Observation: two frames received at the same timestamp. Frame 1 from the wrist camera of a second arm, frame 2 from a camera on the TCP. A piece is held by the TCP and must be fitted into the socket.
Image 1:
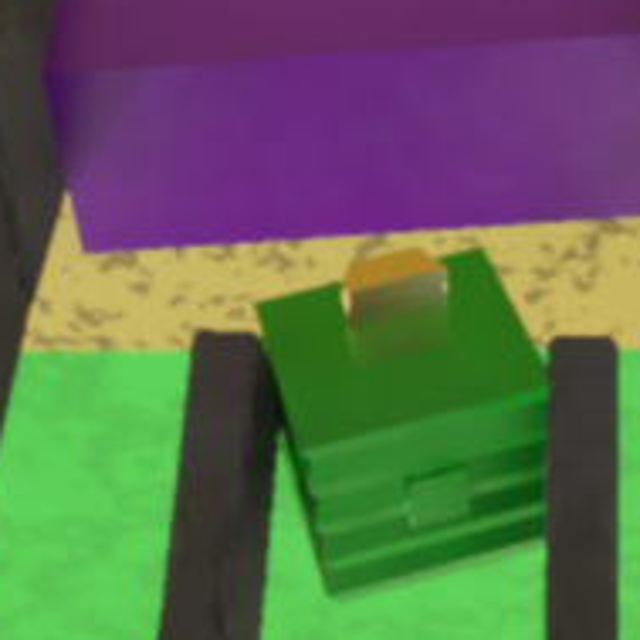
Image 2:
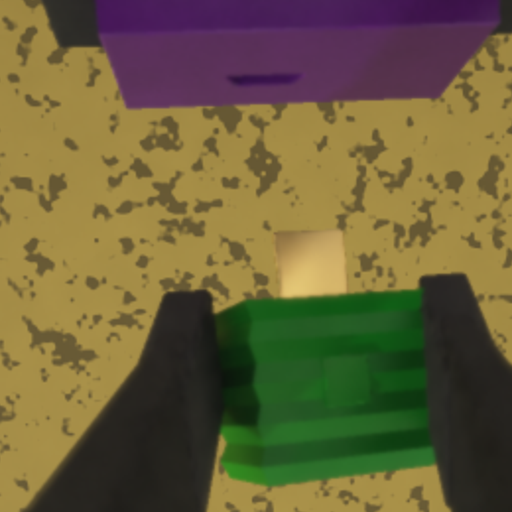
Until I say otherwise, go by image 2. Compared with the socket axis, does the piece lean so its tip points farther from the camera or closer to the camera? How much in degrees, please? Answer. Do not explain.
2 degrees farther
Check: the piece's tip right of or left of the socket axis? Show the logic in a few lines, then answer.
Tip at [303, 233], socket at [264, 80]
Gap along the axis ≈ 18.6 mm
Pushed straight in, it lands at [293, 79]
Its miss has a component of 29.5 px right
Scale that way ≈ 8.13 px/mm
Offset = 29.5 / 8.13 = 3.6 mm
Answer: Right
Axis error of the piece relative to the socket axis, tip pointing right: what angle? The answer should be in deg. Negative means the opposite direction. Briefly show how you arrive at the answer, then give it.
Tip at [303, 233]
30 mm back along its center line: [327, 470]
If it were straight, that would be at [319, 470]
The difference has a component of 7.7 px right
At about 7.79 px/mm, that's 7.7 / 7.79 = 1.0 mm
Its back end leans asin(1.0 / 30) = 2° that way, so its tip points left
Answer: -2
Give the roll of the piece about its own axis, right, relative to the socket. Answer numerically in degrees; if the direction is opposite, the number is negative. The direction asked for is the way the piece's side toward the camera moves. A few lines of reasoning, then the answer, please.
Across its tip, its midline runs from [271, 234] to [335, 232]
Matched to the socket, that would run from [270, 236] to [337, 230]
So it's rolled about 14° right
Answer: 14
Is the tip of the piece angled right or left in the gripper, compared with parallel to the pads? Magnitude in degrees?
2 degrees left
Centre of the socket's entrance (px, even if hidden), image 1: [329, 96]
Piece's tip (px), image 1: [388, 266]
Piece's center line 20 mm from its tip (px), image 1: [408, 429]
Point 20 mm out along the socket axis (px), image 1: [348, 282]
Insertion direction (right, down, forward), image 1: [-0.06, -0.77, -0.63]
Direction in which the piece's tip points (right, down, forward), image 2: [-0.10, -0.99, -0.09]
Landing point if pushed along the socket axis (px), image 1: [374, 92]
